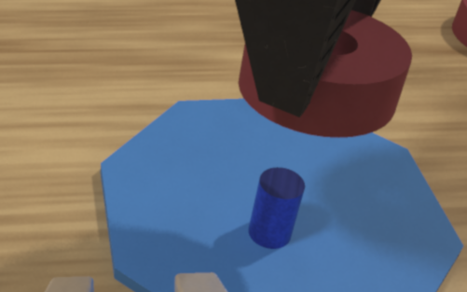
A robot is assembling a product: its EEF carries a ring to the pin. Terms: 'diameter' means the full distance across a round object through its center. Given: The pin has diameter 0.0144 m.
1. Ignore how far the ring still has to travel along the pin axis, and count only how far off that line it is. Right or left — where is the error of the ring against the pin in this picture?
Right

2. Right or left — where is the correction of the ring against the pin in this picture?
Left

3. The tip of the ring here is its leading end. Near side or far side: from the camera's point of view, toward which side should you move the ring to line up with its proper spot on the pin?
Far side

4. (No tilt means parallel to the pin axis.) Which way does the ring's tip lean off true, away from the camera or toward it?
Toward

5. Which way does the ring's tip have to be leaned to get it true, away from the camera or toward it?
Away
